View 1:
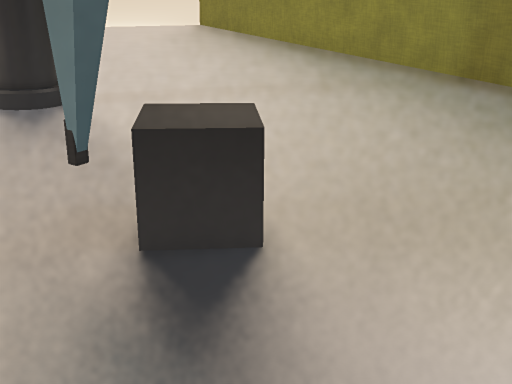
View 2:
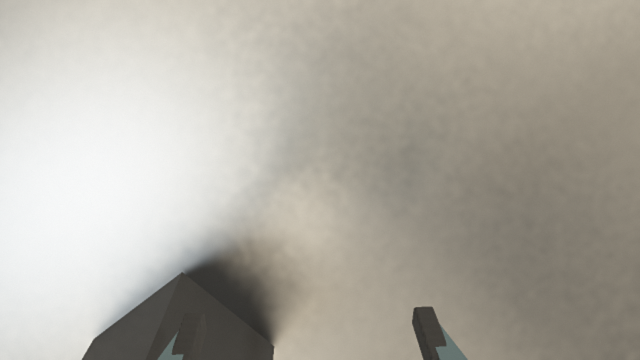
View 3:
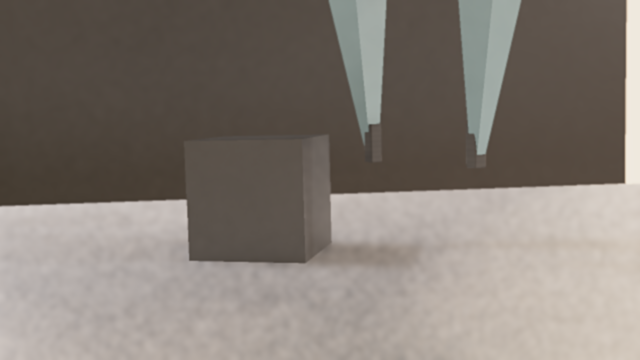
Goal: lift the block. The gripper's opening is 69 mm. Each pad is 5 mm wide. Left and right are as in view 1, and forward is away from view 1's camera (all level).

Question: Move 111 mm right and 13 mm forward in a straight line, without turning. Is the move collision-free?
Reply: No
